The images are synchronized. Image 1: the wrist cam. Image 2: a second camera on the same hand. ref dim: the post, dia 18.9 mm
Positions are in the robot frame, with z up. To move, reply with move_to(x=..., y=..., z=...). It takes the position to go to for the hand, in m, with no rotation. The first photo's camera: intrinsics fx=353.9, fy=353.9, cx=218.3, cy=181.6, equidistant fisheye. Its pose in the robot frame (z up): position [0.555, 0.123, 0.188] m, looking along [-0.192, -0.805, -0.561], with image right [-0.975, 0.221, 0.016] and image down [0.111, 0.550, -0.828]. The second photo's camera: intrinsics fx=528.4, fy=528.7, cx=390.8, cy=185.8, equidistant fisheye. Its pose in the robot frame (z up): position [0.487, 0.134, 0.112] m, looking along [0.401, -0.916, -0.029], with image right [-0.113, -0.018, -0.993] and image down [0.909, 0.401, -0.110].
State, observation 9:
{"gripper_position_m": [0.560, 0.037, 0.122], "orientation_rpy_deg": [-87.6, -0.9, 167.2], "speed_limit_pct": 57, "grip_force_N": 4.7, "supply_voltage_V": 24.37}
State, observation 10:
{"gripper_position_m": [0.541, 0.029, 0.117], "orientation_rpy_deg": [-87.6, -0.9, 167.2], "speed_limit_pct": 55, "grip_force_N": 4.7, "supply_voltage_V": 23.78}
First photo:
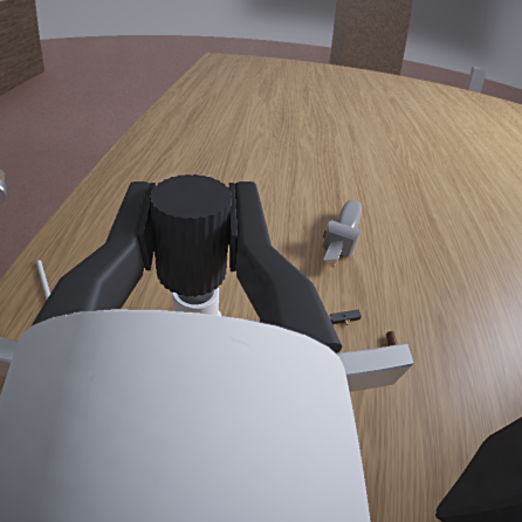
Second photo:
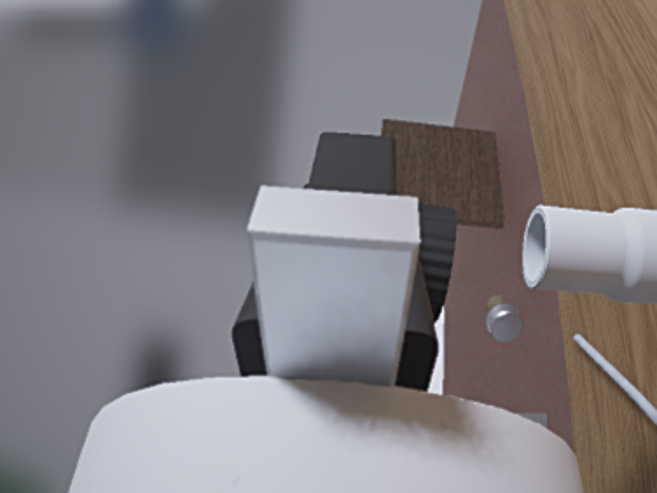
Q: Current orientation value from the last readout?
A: [-87.6, -0.9, 167.2]

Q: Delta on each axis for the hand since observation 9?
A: [-0.019, -0.008, -0.005]

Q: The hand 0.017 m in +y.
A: move_to(x=0.541, y=0.046, z=0.117)
